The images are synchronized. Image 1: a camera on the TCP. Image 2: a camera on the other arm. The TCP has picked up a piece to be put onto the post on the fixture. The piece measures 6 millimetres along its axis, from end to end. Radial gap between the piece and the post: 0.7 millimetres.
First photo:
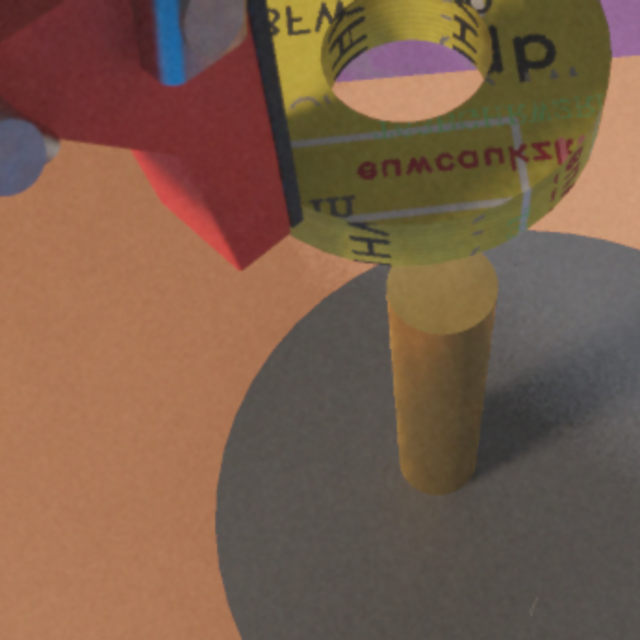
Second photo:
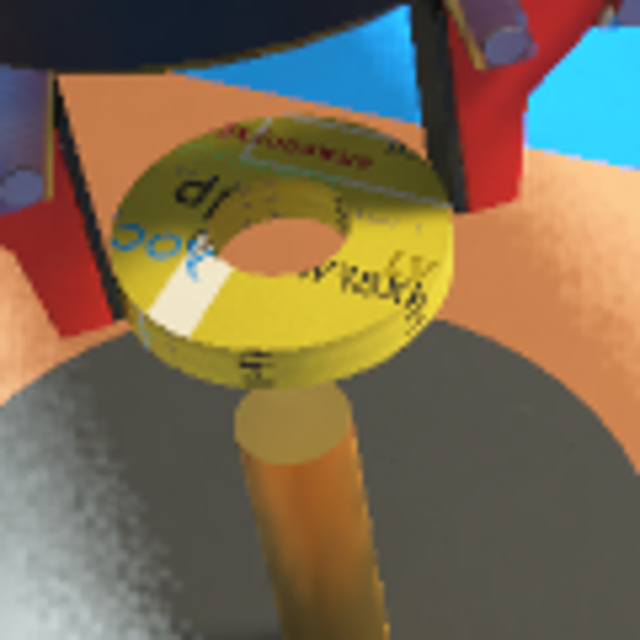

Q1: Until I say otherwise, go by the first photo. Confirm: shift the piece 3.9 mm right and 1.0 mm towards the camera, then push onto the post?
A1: Yes. It's already straight, so go ahead.
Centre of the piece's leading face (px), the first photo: [408, 103]
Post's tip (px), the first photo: [442, 285]
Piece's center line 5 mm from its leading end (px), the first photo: [406, 62]
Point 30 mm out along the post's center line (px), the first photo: [446, 103]
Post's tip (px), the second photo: [292, 418]
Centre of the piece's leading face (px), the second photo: [284, 266]
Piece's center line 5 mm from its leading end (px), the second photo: [280, 233]
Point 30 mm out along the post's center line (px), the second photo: [259, 245]
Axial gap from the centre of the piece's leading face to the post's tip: 29.0 mm
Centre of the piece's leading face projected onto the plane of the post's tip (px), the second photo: [314, 433]
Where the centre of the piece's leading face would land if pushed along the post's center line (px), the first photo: [413, 279]
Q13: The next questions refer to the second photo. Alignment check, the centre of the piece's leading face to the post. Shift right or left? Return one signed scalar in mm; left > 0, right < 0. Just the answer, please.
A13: +2.4
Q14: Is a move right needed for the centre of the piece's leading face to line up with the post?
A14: No
